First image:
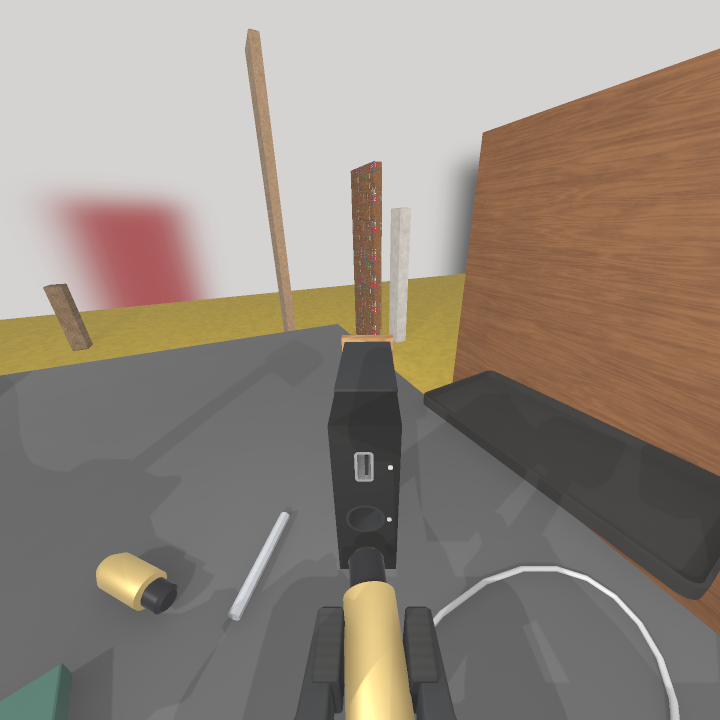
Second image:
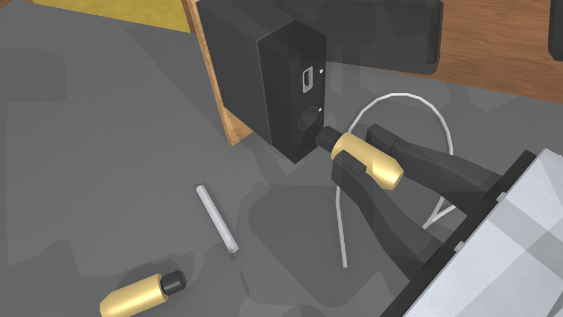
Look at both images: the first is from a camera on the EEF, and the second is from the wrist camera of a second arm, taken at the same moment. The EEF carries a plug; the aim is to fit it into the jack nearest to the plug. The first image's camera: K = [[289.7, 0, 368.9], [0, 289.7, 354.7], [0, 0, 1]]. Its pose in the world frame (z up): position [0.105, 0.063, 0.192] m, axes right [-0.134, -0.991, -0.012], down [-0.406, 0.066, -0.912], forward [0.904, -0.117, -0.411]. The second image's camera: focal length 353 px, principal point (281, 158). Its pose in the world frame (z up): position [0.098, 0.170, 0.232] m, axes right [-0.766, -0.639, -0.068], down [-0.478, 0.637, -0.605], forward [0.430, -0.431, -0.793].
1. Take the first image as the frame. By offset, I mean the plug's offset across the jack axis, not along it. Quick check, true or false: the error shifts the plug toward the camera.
False
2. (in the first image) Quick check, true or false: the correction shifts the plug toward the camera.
True
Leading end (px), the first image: (365, 553)
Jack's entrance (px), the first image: (365, 519)
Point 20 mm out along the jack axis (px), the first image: (364, 571)
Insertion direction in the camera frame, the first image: [0.01, -0.41, 0.91]
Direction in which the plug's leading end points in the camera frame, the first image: [-0.10, -0.43, 0.90]
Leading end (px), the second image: (320, 134)
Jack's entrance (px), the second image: (308, 118)
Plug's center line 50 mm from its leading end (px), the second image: (396, 179)
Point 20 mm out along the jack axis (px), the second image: (333, 136)
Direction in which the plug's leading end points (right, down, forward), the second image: [-0.75, -0.51, 0.42]
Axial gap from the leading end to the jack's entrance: 10.3 mm
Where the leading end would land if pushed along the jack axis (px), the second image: (308, 124)
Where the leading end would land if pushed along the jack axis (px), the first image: (366, 528)
